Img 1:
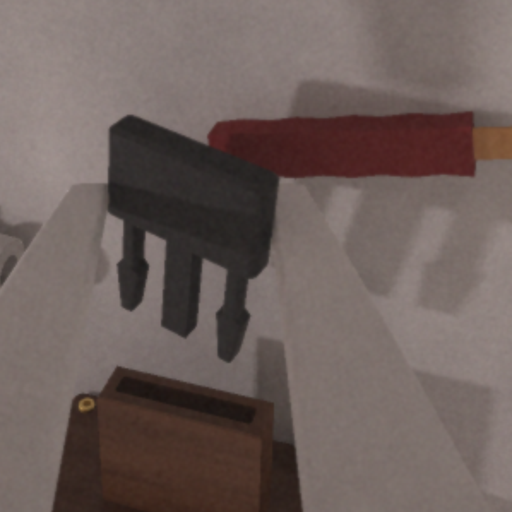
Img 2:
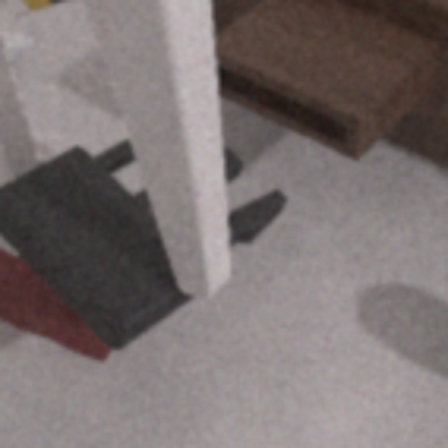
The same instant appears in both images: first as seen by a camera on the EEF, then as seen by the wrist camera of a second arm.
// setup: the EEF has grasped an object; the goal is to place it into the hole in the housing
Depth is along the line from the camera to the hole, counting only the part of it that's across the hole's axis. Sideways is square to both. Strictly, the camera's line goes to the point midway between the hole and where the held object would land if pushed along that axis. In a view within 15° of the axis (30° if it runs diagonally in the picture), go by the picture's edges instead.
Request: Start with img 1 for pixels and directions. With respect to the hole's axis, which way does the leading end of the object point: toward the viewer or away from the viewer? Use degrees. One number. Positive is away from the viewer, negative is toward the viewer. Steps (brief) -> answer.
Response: If it were straight, the object would be seen about 51° from end-on
It's seen about 45° from end-on
Its tail end leans 51 - 45 = 6° toward the viewer, so its leading end points away from the viewer
=> 6
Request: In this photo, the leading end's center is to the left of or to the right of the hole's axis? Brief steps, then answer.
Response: Leading end at x=178, y=327, hole at x=185, y=399
Gap along the axis ≈ 18.1 mm
Pushed straight in, it lands at x=179, y=393
Its miss has a component of 5.1 px to the left
Scale that way ≈ 4.52 px/mm
Offset = 5.1 / 4.52 = 1.1 mm
=> left
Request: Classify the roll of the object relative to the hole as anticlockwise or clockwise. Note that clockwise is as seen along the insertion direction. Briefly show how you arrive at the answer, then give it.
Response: Across its leading end, its midline runs from x=126, y=300 to x=235, y=356
Matched to the hole, that would run from x=118, y=309 to x=241, y=346
So it's rolled about 14° clockwise
=> clockwise
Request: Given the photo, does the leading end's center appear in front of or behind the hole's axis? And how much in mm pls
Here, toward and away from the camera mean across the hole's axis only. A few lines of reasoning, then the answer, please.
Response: Img 1: leading end at x=178, y=327, hole at x=185, y=399
Img 2: leading end at x=231, y=159, hole at x=277, y=103
Let g be the gap along the axis, d the offset away from img 1's camera, and s the offset to the right in img 1
s ≈ -1.1 mm
In img 1 it looks 14.4 mm out along the axis: 0.73 g + 0.68 d = 14.4
In img 2 it looks 2.2 mm across the axis (down is positive): 0.8 d - 0.6 s = 2.2
Solving: g = 17.9 mm, d = 1.9 mm
=> 1.9 mm behind
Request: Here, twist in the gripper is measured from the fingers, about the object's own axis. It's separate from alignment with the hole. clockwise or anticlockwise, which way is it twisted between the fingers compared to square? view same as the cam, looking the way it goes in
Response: clockwise
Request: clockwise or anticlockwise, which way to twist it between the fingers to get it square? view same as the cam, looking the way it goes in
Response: anticlockwise
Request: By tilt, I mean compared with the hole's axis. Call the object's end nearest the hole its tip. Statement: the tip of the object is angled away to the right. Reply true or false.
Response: false
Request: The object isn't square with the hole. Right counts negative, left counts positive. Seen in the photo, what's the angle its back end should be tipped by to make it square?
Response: 4°
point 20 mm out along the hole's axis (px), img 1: x=184, y=325
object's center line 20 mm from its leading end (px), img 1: x=184, y=255
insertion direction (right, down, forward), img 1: [0.00, 0.92, 0.40]
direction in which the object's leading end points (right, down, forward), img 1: [-0.07, 0.87, 0.49]
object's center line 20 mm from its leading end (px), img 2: x=158, y=204
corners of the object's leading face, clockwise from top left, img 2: x=183, y=105, x=288, y=198, x=281, y=214, x=177, y=121
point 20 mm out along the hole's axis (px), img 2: x=218, y=155
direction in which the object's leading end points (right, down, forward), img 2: [0.68, -0.42, 0.59]
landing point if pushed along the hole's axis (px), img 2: x=284, y=112
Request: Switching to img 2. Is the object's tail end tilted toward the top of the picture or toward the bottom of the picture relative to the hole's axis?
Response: up
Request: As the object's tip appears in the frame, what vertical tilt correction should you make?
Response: Tip tilted up
